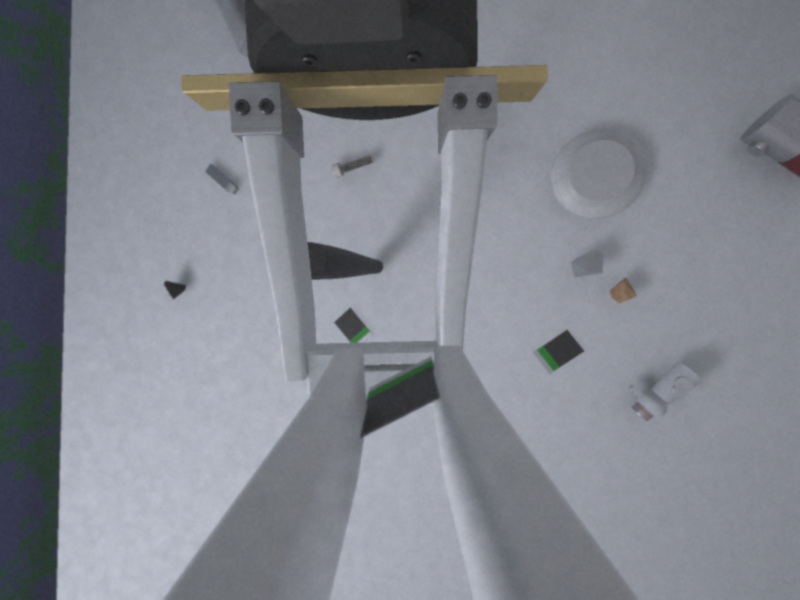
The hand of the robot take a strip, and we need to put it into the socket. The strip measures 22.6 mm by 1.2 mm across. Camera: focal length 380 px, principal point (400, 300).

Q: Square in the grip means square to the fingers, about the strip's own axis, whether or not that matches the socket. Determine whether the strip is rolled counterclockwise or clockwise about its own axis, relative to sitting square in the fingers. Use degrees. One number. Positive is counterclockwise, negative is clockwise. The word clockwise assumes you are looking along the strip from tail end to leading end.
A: 27

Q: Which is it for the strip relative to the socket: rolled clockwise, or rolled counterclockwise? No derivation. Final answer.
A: Counterclockwise

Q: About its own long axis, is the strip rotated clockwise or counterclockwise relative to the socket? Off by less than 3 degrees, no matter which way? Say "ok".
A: Counterclockwise

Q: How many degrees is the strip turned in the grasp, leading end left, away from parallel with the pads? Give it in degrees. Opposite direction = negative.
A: -1

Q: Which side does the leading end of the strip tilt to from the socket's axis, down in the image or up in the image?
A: Up

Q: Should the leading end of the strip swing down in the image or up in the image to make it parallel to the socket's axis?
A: Down

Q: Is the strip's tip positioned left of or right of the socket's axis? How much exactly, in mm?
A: 4.4 mm right

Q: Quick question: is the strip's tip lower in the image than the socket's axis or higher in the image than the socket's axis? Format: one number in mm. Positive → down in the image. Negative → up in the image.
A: -2.3

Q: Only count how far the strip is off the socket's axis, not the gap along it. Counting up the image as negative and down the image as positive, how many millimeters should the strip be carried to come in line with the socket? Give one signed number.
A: +2.3 mm
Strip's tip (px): (401, 373)
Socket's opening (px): (389, 367)
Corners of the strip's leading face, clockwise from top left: (369, 387), (431, 356), (432, 359), (371, 390)
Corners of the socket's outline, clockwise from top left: (356, 364), (421, 363), (421, 369), (356, 371)
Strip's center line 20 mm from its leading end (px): (400, 395)
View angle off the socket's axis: 15 degrees
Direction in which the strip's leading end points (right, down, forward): [0.01, -0.11, 0.99]

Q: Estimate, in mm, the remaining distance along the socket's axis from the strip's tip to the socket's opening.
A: Hard to tell from nearly end-on: roughly 15 to 30 mm. A side view would settle it.
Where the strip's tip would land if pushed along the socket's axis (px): (401, 361)
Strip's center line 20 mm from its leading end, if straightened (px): (400, 393)
